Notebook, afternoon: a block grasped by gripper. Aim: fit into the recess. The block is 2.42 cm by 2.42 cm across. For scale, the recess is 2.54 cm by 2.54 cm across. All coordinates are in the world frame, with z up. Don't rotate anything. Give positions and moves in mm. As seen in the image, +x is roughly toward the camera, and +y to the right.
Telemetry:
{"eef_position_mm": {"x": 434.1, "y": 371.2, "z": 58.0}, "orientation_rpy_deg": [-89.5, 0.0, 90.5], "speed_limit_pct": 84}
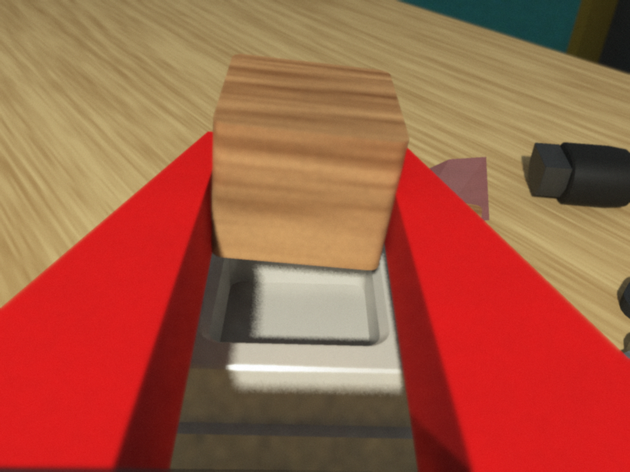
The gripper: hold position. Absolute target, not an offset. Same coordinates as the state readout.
{"x": 434.1, "y": 371.2, "z": 58.0}
